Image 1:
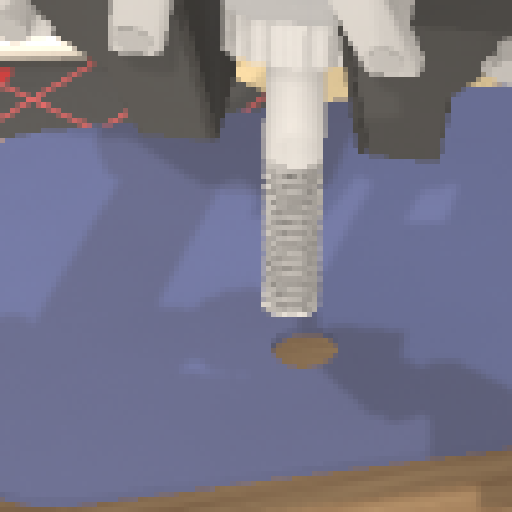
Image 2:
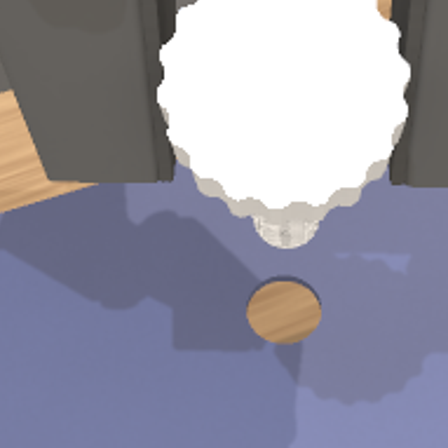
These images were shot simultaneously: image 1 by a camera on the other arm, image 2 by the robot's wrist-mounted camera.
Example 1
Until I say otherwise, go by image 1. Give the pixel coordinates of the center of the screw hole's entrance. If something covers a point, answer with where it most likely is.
[305, 346]

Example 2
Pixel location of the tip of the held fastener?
[290, 307]

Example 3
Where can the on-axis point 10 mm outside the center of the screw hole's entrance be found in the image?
[301, 291]

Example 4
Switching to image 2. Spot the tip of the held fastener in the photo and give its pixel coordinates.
[286, 216]

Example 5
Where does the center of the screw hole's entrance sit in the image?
[284, 309]

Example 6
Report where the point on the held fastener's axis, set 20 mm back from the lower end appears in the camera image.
[285, 166]

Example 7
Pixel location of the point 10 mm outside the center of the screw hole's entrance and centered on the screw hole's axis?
[284, 272]

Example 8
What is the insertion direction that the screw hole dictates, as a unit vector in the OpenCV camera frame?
[-0.03, 0.32, 0.95]

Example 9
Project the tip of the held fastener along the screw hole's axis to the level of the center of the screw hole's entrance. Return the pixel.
[285, 264]

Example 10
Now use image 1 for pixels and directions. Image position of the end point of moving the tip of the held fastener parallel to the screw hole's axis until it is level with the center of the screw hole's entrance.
[294, 374]

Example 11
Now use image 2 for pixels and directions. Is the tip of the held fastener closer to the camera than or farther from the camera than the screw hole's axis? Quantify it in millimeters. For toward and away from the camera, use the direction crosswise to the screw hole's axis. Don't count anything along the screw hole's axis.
6.3 mm farther

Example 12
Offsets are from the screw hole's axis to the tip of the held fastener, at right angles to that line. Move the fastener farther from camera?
No

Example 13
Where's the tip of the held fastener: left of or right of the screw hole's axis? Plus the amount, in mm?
0.1 mm right

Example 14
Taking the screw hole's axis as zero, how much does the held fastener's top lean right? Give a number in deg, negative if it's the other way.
0

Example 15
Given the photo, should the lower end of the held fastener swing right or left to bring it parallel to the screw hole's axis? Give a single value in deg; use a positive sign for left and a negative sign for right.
0

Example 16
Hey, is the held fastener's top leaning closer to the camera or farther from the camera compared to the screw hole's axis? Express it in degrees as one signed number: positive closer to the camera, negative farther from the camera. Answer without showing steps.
17

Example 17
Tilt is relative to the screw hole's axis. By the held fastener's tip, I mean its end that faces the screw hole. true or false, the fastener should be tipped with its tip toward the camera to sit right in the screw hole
true
